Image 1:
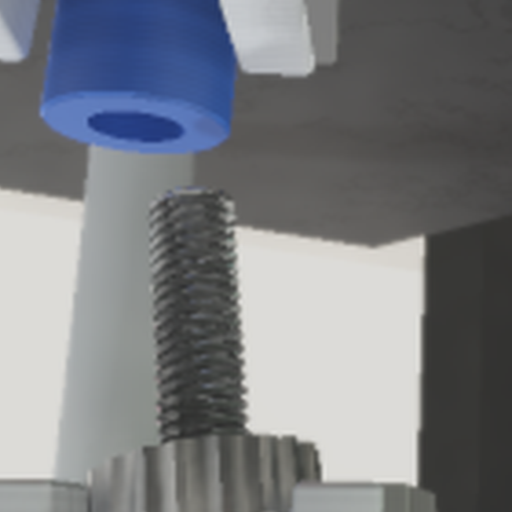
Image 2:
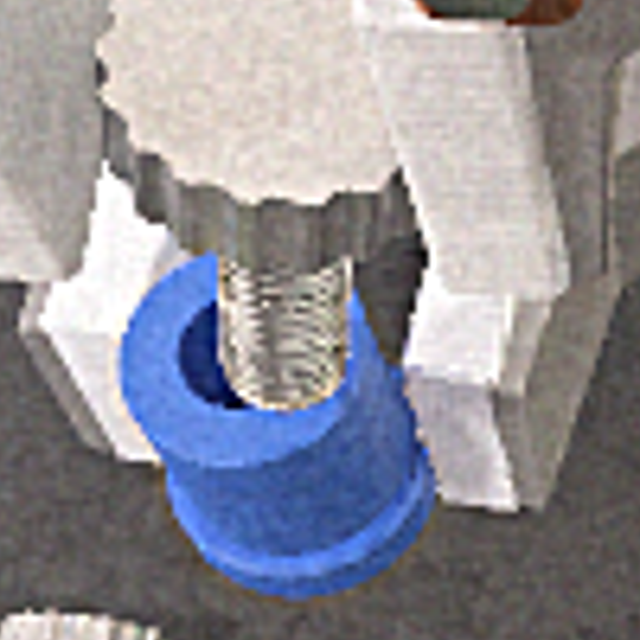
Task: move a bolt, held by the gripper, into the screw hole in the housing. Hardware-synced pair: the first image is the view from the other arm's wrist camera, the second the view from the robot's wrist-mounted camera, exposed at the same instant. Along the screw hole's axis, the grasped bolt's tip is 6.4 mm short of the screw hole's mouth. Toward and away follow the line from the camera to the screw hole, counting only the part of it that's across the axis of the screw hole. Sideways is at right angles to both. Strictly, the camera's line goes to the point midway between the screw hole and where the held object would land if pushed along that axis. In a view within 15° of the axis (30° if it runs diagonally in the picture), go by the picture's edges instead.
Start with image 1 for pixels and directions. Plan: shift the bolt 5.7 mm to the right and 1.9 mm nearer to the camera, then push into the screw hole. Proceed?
No. That move goes the wrong way. Tilt the bolt's back end 8° to the left and 11° further from the camera, pivoting on its tip. Shift the bolt 5.7 mm to the left and 1.9 mm nearer to the camera. Then push it straight in.
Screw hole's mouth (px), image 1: (136, 127)
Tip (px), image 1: (191, 203)
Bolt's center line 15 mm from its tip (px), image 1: (200, 356)
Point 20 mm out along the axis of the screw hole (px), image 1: (110, 342)
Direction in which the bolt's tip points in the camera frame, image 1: [-0.17, -0.88, 0.45]
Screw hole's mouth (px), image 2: (242, 350)
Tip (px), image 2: (285, 362)
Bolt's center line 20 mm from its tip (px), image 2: (285, 182)
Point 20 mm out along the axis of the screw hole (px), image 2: (166, 209)
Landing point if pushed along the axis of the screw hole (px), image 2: (304, 401)
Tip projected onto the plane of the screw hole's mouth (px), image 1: (198, 139)
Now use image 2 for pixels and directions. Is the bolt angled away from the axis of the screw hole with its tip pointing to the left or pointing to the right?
Left
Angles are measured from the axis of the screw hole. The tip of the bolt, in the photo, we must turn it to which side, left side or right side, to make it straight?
right
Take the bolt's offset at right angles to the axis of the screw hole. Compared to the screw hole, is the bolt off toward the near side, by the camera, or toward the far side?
Toward the near side, 5.6 mm.
